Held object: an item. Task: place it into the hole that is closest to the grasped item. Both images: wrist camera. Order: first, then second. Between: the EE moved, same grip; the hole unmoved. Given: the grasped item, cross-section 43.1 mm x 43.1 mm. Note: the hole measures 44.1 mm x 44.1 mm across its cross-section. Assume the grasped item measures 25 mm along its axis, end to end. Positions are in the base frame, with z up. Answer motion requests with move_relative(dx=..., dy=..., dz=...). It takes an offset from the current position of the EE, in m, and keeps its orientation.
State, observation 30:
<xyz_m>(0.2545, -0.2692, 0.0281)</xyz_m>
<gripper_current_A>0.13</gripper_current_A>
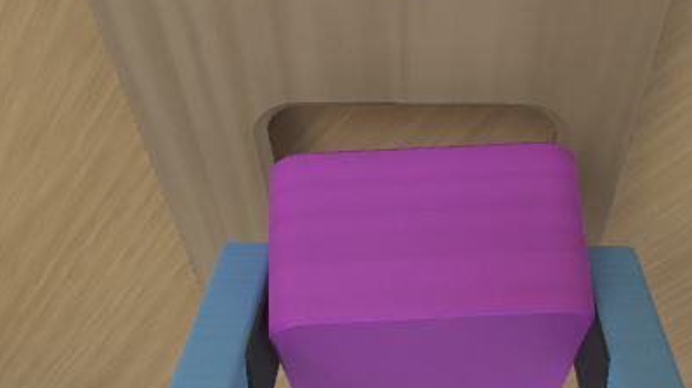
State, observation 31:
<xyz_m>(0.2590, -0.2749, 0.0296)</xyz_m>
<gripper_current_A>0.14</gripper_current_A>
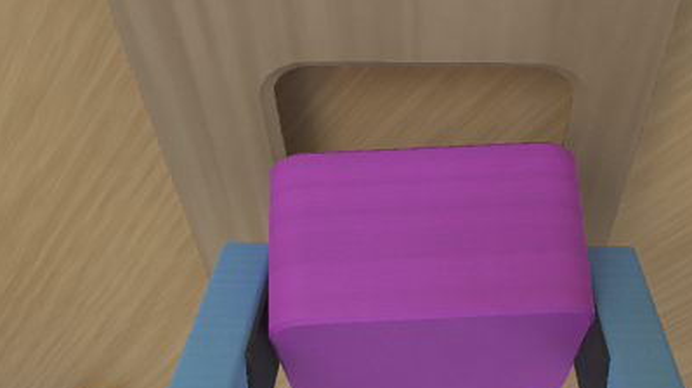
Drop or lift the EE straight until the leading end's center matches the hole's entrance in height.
move_relative(dx=0.0000, dy=0.0000, dz=-0.0095)

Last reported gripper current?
0.14 A
